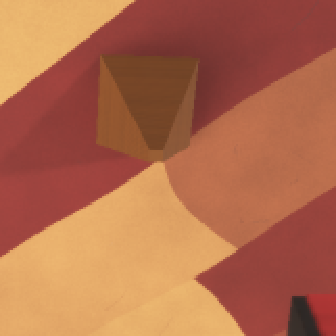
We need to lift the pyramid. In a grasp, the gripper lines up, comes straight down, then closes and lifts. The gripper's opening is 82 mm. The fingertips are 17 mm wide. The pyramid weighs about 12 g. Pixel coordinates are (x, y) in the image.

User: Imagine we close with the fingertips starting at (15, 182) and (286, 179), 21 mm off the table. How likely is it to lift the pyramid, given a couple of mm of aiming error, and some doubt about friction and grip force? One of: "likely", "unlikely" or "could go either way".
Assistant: could go either way
